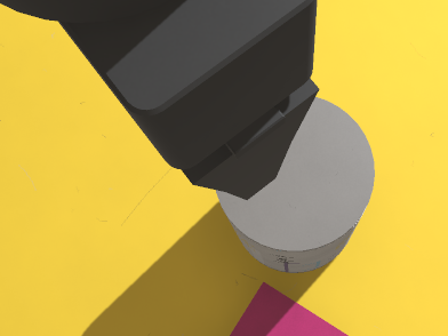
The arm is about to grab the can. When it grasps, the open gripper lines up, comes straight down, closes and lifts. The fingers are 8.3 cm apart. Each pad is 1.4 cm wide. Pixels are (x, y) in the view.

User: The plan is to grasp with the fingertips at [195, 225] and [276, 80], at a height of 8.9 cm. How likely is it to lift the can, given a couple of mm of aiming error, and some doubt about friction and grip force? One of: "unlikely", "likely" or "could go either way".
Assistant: could go either way
